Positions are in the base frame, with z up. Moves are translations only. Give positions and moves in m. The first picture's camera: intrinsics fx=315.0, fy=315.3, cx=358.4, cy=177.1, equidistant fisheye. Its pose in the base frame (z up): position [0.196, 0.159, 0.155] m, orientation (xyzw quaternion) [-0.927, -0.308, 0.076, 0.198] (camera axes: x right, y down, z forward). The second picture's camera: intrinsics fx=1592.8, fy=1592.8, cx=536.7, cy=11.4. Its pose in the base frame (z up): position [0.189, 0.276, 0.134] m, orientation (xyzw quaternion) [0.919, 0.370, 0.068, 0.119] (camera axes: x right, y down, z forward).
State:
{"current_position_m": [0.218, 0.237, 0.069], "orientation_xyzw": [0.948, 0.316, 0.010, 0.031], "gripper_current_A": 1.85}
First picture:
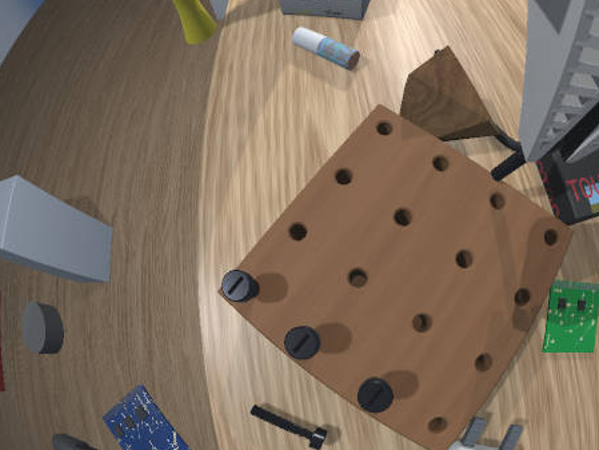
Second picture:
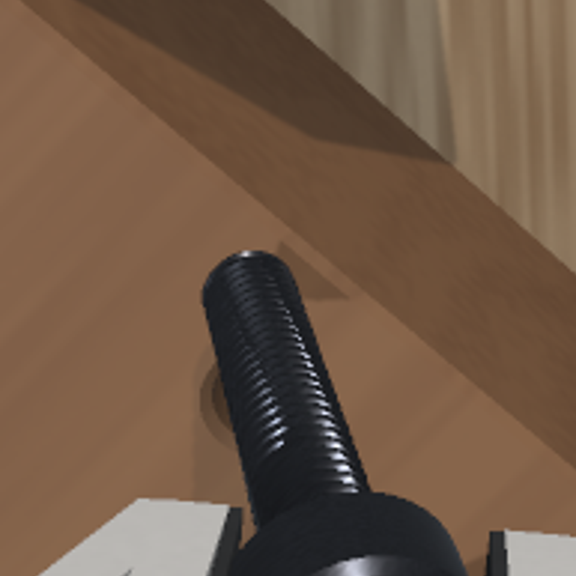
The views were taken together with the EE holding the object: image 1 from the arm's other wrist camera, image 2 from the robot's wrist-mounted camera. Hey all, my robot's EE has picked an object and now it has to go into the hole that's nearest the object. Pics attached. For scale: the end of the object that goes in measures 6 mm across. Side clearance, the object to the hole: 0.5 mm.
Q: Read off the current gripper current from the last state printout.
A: 1.85 A

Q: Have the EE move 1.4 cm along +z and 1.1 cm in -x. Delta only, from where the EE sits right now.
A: [-0.011, 0.000, 0.014]

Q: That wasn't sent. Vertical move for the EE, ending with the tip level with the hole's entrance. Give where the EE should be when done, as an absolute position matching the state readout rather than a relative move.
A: [0.218, 0.237, 0.065]
